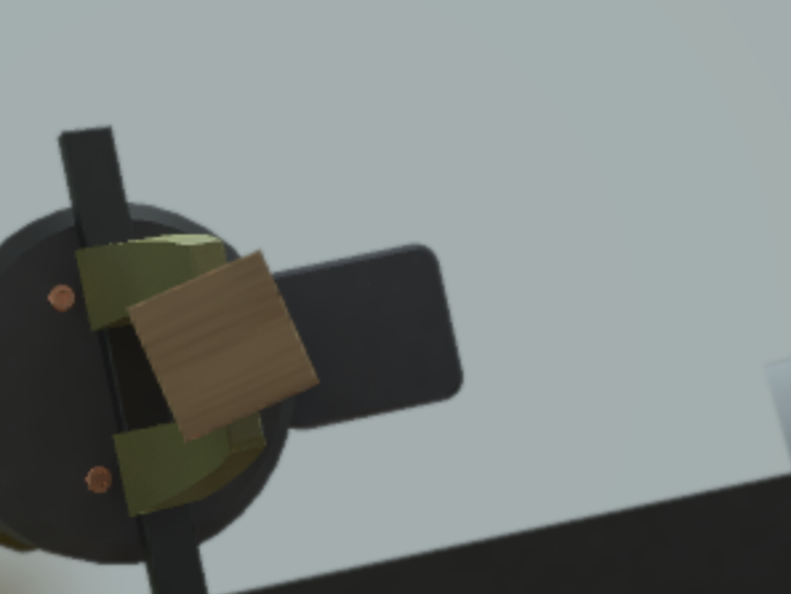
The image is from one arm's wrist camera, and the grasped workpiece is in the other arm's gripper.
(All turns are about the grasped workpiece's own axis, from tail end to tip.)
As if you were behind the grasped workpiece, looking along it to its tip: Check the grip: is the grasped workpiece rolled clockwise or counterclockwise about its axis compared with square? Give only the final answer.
clockwise

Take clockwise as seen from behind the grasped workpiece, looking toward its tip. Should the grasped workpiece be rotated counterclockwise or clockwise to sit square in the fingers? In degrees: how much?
counterclockwise, 12°

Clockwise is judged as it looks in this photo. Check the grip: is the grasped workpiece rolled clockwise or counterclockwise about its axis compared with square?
counterclockwise

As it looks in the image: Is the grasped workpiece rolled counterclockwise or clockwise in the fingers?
counterclockwise
